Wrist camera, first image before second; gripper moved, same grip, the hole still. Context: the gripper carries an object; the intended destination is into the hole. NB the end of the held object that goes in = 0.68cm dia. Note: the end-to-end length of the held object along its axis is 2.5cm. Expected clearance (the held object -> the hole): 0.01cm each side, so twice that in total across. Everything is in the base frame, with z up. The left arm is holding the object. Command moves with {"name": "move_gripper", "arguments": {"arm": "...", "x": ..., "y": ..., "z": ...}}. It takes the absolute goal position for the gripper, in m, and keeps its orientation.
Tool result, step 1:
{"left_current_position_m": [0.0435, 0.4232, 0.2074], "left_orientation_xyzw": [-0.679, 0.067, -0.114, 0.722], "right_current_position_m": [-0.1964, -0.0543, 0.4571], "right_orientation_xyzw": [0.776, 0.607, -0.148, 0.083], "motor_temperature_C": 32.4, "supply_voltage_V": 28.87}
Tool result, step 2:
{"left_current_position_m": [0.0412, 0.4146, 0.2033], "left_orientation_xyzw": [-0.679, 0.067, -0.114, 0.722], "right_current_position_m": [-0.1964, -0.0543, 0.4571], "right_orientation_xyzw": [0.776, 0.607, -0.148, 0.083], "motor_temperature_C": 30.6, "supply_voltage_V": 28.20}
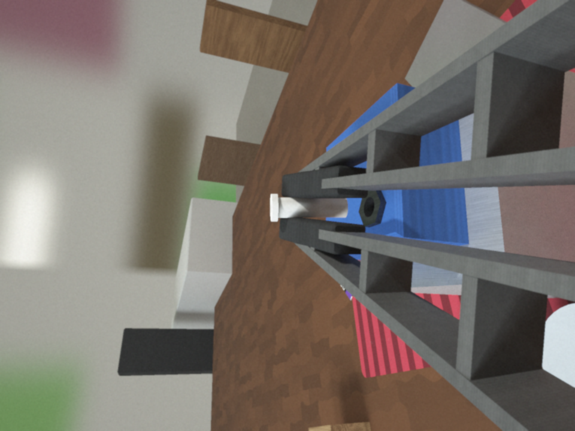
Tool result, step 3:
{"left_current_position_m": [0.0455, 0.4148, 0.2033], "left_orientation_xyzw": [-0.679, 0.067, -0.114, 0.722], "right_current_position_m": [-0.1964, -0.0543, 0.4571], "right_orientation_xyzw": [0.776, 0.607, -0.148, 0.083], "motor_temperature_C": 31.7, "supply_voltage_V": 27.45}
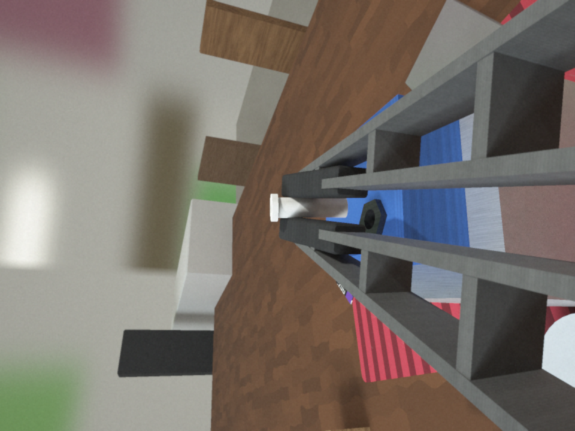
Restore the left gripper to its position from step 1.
{"name": "move_gripper", "arguments": {"arm": "left", "x": 0.0435, "y": 0.4232, "z": 0.2074}}

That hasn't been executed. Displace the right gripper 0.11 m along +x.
{"name": "move_gripper", "arguments": {"arm": "right", "x": -0.0864, "y": -0.0543, "z": 0.4571}}
